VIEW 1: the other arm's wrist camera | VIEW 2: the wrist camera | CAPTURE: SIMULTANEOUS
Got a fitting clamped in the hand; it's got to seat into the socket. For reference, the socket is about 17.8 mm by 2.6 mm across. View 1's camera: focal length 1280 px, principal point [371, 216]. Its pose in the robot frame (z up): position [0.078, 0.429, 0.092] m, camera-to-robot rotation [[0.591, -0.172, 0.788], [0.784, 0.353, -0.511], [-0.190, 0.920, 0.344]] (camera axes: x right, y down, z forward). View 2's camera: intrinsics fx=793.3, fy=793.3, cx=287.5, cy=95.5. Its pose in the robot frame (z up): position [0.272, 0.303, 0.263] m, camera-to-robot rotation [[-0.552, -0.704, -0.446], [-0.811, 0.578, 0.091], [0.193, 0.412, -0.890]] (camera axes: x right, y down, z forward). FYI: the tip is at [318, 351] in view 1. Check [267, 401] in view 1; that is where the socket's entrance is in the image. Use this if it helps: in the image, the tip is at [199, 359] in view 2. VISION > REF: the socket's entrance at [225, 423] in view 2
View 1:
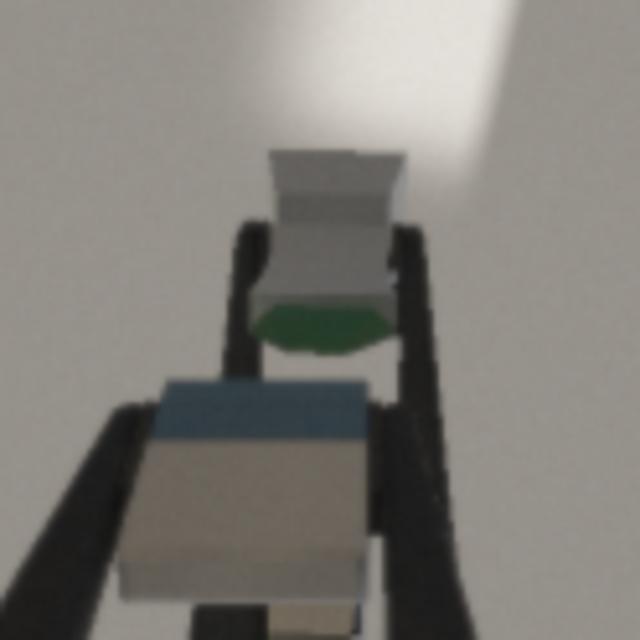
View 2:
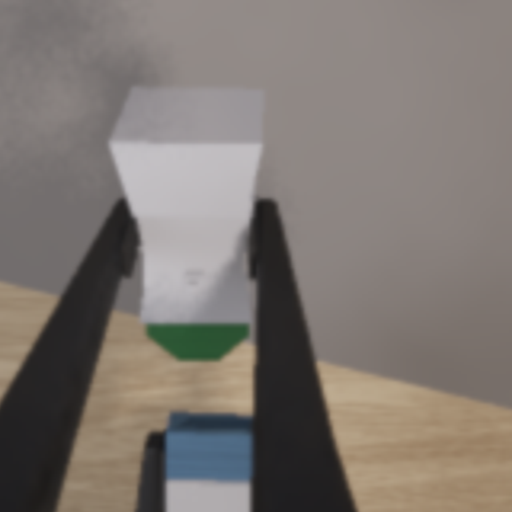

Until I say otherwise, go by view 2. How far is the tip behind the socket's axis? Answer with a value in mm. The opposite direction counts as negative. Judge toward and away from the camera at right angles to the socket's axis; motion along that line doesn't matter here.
-3.1
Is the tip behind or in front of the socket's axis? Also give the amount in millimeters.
3.1 mm in front
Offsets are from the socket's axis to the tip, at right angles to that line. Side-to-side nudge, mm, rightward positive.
4.7 mm
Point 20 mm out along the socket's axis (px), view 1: [280, 313]
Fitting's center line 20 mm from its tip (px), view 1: [327, 281]
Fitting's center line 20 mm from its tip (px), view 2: [196, 260]
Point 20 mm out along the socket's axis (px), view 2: [227, 333]
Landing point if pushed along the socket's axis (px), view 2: [198, 437]
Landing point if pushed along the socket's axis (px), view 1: [311, 430]
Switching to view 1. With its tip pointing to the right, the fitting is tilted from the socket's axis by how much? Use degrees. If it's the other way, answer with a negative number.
-2
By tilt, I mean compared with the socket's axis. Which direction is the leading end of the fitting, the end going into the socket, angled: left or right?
left
